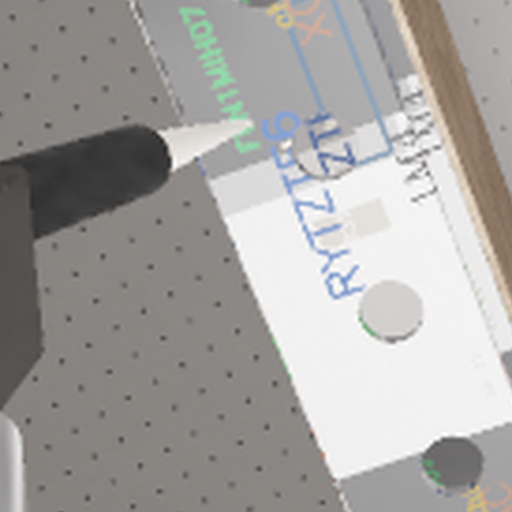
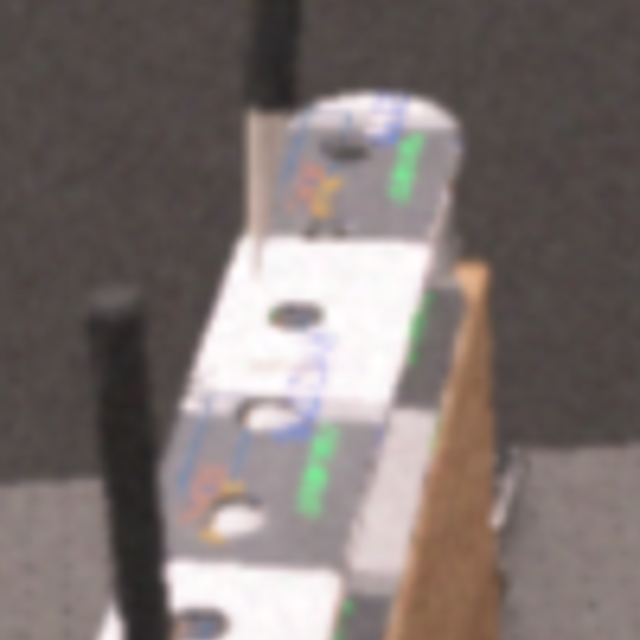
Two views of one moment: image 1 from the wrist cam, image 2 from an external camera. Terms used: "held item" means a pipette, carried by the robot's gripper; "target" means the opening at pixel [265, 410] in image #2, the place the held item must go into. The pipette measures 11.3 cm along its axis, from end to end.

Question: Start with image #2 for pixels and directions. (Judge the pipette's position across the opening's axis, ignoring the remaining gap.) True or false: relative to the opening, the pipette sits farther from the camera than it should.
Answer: False
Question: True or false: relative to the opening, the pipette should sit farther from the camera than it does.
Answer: True
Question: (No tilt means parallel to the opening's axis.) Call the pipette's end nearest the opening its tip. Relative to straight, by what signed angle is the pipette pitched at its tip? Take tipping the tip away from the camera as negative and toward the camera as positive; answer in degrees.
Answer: -9°
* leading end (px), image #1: (247, 122)
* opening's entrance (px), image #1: (325, 147)
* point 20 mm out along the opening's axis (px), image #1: (310, 176)
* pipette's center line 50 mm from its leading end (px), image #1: (83, 178)
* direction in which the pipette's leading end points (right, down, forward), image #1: [0.16, -0.20, 0.97]
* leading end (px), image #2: (255, 280)
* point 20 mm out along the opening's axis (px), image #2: (257, 308)
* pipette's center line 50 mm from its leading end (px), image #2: (274, 26)
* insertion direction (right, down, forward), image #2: [0.12, 0.86, 0.49]
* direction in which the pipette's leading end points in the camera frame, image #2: [0.02, 0.77, 0.63]
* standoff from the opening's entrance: 33 mm
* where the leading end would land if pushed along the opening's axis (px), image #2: (268, 453)
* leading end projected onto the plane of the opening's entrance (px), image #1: (281, 81)
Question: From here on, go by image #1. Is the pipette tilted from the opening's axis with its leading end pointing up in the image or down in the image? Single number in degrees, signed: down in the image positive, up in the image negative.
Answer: 4
